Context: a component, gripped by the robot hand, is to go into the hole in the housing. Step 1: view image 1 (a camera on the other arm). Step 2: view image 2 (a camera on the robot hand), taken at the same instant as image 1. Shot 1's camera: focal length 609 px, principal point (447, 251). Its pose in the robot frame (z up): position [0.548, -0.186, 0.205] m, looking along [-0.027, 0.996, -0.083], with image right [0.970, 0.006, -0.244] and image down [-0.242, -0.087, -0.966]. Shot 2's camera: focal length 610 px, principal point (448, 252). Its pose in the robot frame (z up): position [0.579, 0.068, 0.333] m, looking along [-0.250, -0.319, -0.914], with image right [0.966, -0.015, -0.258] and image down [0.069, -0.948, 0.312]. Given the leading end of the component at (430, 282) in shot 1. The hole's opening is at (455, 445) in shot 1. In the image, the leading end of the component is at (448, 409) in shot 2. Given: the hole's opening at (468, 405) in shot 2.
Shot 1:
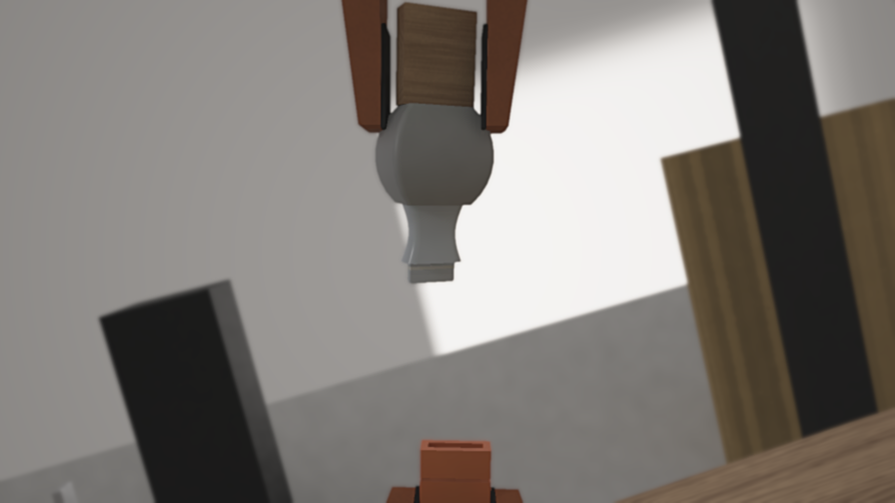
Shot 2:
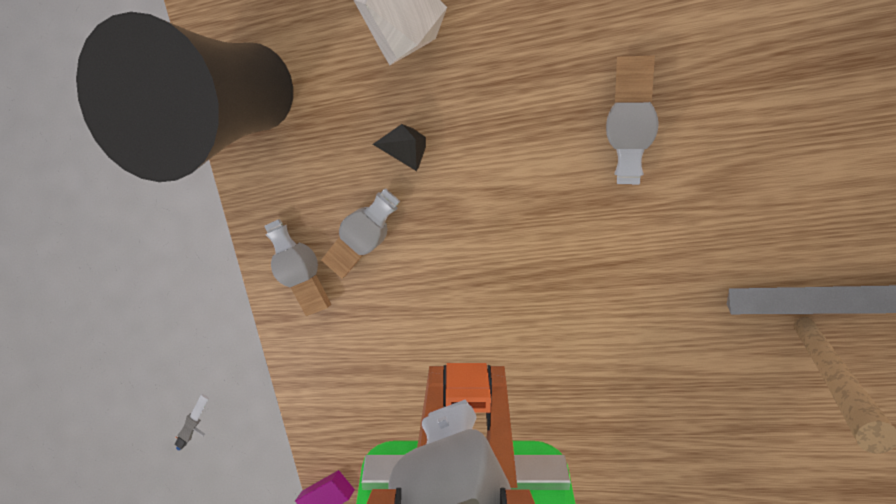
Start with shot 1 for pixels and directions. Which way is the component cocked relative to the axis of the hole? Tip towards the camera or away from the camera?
Away
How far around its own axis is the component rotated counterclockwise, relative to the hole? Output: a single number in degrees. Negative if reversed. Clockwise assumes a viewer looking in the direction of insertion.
+24
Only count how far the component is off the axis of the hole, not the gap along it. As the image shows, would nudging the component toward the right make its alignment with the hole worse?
No
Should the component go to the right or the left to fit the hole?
It should go to the right.
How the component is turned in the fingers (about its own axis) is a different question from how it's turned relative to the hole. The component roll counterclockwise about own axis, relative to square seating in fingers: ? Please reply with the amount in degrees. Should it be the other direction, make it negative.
+24
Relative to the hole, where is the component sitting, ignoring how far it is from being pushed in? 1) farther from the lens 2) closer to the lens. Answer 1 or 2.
1
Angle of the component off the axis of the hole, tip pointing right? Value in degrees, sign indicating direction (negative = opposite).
-1
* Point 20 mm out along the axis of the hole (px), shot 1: (456, 358)
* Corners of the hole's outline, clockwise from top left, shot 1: (428, 442), (483, 443), (483, 448), (427, 447)
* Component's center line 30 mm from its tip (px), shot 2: (450, 483)
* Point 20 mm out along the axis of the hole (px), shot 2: (470, 438)
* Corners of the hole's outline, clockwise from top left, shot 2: (450, 401), (486, 401), (485, 408), (450, 408)
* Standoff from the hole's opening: 35 mm
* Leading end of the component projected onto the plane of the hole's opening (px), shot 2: (448, 354)
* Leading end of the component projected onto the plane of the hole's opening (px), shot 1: (429, 414)
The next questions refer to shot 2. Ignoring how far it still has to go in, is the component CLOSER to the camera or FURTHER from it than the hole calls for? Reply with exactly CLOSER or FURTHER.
CLOSER
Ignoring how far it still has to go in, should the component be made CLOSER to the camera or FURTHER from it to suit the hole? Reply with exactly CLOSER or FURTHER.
FURTHER
